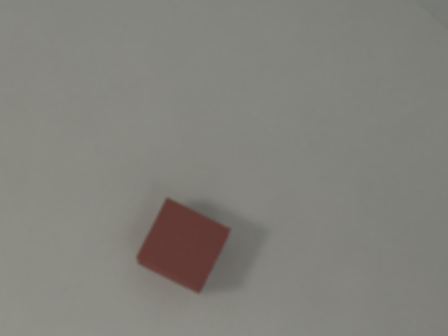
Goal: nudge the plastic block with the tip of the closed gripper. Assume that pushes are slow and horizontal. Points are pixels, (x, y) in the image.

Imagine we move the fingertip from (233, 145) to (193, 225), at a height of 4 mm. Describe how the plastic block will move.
It slides along with almost no turn.
